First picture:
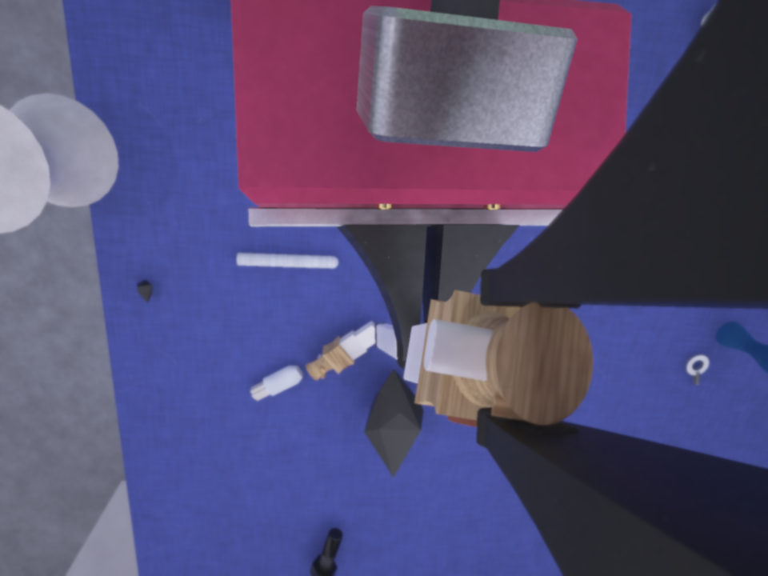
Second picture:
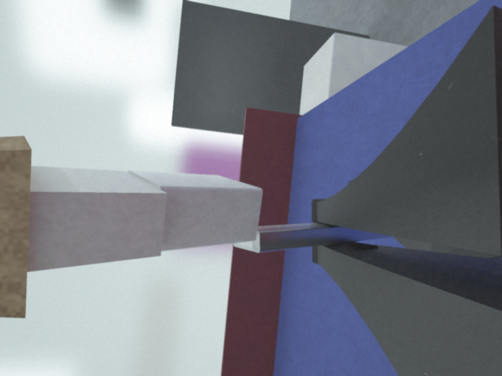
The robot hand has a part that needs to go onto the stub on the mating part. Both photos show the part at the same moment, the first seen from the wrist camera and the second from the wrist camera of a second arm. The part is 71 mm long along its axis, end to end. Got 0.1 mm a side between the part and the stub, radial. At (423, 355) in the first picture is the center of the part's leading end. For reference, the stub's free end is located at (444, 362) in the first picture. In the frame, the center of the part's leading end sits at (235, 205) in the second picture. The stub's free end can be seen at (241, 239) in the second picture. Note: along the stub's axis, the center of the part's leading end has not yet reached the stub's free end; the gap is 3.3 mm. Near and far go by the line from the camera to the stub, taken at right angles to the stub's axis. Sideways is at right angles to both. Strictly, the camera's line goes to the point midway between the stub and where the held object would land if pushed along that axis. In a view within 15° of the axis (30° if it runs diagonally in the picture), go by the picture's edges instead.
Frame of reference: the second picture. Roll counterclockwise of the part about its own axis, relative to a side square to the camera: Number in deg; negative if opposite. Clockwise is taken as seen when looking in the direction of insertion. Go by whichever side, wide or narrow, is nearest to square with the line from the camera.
-14

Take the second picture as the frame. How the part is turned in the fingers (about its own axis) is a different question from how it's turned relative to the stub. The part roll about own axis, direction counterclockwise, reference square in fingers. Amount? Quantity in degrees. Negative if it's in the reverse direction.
-9

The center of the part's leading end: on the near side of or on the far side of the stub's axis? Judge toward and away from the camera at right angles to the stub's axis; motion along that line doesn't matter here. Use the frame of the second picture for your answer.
Near side

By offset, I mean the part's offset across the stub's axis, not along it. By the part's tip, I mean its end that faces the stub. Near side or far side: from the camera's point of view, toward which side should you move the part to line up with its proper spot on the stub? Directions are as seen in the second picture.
Far side

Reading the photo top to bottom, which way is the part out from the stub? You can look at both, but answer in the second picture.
Toward the top

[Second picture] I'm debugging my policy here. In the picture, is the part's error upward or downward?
Upward

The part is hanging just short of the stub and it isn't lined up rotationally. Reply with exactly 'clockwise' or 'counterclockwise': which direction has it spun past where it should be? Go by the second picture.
clockwise

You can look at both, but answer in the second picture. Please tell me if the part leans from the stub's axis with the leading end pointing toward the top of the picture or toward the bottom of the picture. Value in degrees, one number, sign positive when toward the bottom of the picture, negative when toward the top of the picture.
-1

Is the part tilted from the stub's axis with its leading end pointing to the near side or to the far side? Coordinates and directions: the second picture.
Far side

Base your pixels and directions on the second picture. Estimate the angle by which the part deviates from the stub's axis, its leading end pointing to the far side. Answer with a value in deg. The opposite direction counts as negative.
6

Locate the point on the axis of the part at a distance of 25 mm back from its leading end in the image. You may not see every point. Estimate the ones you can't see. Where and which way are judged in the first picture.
(449, 356)

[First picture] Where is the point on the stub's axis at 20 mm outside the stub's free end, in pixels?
(467, 372)

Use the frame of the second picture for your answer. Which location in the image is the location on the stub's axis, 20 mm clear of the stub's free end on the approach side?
(143, 248)

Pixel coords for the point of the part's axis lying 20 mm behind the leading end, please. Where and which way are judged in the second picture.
(130, 207)

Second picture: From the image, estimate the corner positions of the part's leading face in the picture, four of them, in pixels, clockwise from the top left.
(217, 174), (264, 188), (256, 242), (212, 218)

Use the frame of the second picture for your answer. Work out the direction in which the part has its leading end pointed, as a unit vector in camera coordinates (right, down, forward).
[0.78, 0.02, 0.62]

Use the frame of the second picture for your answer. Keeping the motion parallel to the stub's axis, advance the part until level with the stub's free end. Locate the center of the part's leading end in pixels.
(249, 205)

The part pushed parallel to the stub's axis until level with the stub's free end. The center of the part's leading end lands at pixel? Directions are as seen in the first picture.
(420, 353)

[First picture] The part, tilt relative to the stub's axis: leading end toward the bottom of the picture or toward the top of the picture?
Down

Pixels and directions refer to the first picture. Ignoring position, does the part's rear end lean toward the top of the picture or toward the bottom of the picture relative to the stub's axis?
Up
